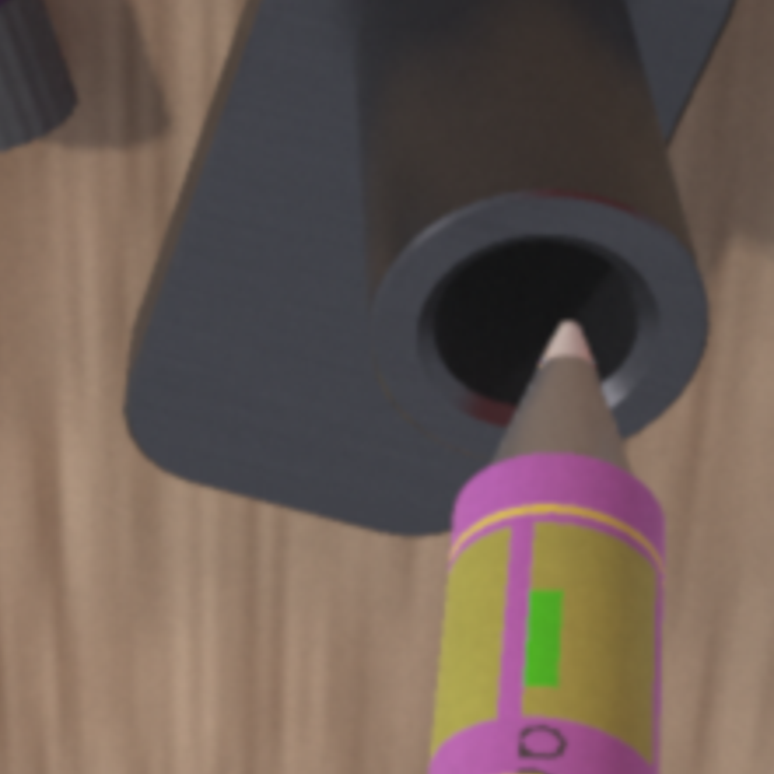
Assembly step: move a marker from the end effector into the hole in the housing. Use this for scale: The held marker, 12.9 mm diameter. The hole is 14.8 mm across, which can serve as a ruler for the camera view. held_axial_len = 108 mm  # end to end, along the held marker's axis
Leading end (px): [569, 329]
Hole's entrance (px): [536, 334]
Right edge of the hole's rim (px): [640, 317]
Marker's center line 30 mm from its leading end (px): [550, 656]
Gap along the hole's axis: 11 mm
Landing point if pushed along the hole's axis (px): [555, 250]
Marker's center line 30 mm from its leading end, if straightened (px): [617, 592]

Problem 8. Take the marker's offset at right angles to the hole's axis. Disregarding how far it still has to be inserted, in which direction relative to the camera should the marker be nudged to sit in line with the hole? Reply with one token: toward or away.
away

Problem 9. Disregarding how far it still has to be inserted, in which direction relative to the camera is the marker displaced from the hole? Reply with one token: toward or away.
toward

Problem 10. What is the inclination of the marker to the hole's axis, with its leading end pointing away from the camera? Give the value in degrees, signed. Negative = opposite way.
-9

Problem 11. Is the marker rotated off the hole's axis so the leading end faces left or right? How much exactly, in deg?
Right, 8°

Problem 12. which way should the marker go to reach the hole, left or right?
left

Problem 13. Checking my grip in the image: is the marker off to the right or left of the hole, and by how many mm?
Right, 2 mm
